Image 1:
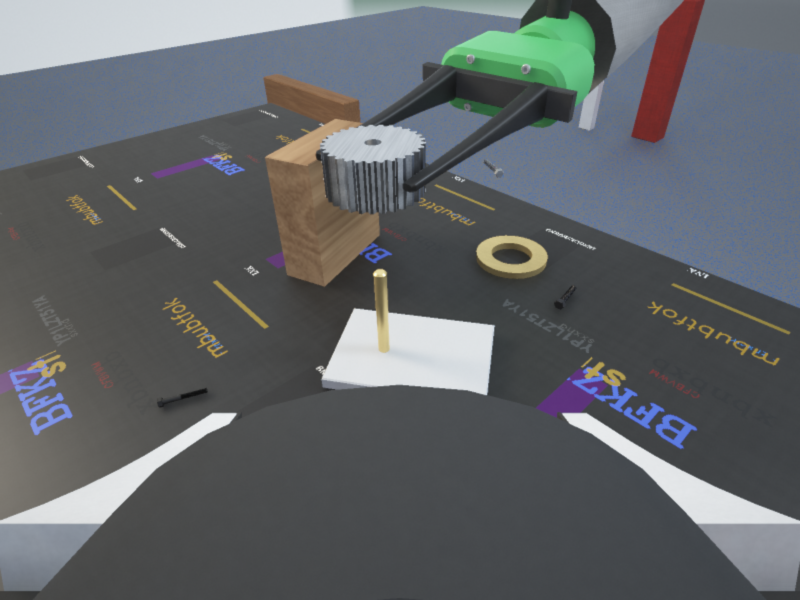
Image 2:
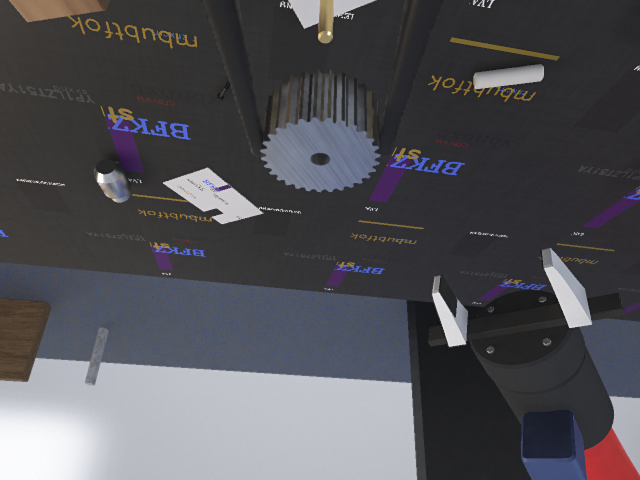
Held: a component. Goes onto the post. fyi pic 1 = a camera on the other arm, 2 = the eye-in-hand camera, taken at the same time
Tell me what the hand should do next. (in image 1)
It's lined up and straight, so slide it straight on.
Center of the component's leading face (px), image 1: [375, 191]
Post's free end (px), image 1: [379, 271]
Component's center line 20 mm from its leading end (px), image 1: [373, 148]
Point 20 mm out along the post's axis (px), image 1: [378, 237]
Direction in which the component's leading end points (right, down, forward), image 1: [0.02, 0.80, 0.60]
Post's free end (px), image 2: [325, 38]
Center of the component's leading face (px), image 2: [322, 114]
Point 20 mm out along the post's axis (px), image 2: [324, 70]
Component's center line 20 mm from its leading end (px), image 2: [320, 153]
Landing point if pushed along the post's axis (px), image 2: [325, 38]
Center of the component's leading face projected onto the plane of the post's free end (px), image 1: [379, 271]
